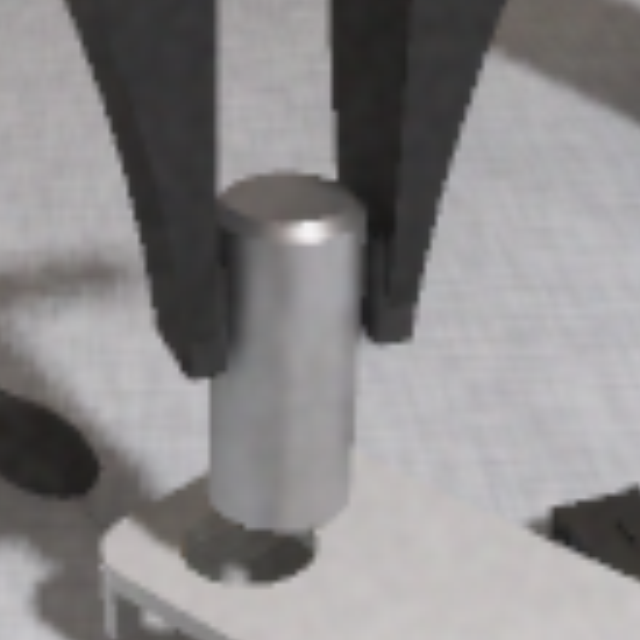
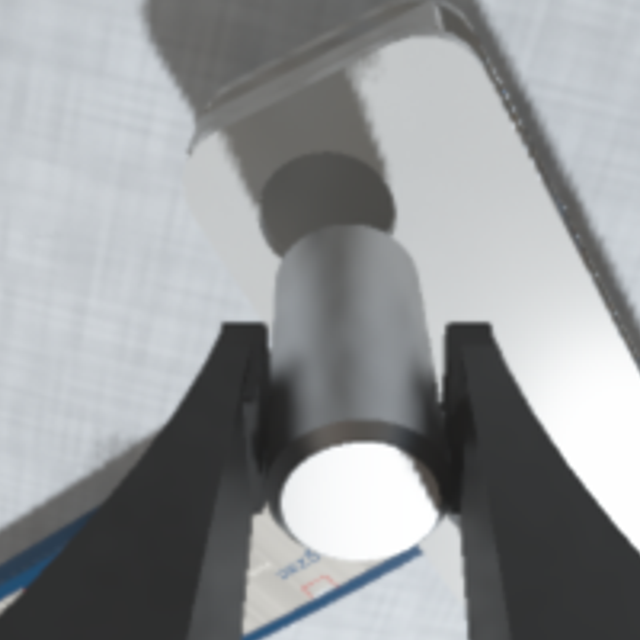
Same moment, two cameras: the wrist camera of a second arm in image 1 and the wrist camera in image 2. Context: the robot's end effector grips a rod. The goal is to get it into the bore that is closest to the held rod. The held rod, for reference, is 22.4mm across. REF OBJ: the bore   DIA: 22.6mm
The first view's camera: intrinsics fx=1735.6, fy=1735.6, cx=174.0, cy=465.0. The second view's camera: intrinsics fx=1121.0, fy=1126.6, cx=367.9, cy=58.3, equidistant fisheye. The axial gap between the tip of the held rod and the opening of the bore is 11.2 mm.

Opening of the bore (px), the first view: [248, 545]
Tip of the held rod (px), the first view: [278, 502]
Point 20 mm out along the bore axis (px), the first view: [245, 440]
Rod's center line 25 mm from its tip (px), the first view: [283, 362]
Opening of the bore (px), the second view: [326, 215]
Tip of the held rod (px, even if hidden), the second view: [346, 282]
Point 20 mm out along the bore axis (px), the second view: [322, 277]
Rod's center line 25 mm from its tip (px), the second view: [352, 374]
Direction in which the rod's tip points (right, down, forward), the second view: [-0.05, -0.33, 0.94]
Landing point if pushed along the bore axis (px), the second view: [347, 247]
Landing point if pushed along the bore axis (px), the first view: [279, 560]
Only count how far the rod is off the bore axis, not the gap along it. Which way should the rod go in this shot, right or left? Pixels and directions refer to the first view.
It should go left.
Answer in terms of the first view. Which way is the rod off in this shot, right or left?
It's off to the right.
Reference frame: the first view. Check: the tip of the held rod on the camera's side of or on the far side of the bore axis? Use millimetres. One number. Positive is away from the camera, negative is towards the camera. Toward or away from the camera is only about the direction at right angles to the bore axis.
-4.6
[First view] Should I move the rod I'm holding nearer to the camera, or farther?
I should move it farther.
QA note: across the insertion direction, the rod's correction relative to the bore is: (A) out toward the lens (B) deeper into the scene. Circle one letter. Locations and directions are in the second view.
A
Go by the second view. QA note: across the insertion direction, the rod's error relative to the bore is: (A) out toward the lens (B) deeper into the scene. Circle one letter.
B
